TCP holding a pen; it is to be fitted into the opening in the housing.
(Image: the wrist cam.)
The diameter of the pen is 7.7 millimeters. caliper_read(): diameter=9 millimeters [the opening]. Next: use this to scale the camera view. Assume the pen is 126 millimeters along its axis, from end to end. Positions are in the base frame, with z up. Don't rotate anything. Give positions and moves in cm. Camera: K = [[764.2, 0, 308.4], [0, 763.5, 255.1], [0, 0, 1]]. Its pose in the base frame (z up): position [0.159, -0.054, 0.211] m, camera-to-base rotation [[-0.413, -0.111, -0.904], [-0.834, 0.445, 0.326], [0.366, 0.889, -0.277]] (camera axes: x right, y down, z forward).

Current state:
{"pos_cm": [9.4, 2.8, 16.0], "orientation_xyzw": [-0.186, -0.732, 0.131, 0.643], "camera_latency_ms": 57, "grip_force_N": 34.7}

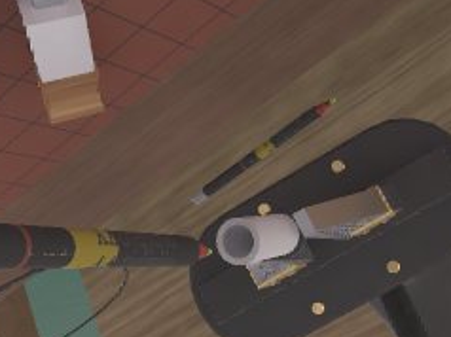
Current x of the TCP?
9.4 cm
